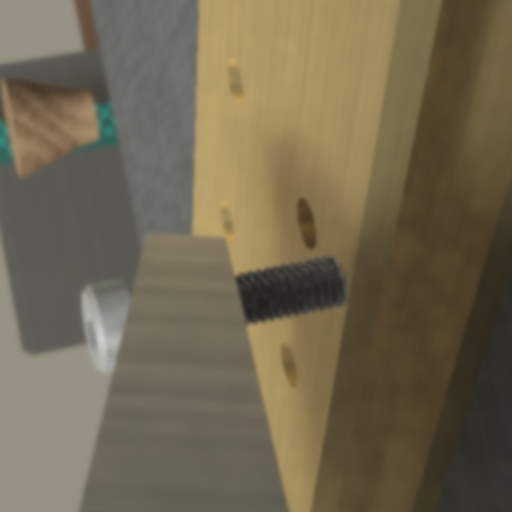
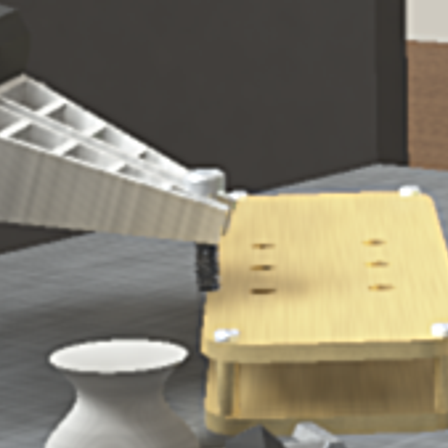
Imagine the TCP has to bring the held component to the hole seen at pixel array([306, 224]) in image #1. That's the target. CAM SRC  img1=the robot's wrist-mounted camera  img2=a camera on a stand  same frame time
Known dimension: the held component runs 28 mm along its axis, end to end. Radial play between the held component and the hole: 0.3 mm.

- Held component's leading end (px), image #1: (337, 280)
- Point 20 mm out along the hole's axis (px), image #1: (145, 256)
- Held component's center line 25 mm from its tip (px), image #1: (116, 324)
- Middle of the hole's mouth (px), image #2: (262, 291)
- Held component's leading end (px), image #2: (208, 290)
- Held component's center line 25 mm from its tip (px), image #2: (203, 185)
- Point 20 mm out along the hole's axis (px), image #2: (260, 206)
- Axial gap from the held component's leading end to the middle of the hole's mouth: 1.4 mm
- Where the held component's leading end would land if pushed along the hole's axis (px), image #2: (208, 296)
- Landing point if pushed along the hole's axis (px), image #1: (349, 278)

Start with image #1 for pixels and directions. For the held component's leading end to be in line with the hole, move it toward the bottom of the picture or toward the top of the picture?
Up

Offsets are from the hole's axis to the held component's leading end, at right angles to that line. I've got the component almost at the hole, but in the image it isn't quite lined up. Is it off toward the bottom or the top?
bottom

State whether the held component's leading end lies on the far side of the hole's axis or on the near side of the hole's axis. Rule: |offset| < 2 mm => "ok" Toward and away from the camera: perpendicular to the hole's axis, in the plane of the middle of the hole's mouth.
Near side

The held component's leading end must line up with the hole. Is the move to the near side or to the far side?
Far side

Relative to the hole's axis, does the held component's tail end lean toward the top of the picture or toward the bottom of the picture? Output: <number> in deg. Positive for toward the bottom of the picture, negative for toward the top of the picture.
-1.0

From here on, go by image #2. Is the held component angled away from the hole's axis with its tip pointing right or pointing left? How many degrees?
Right, 0.6°
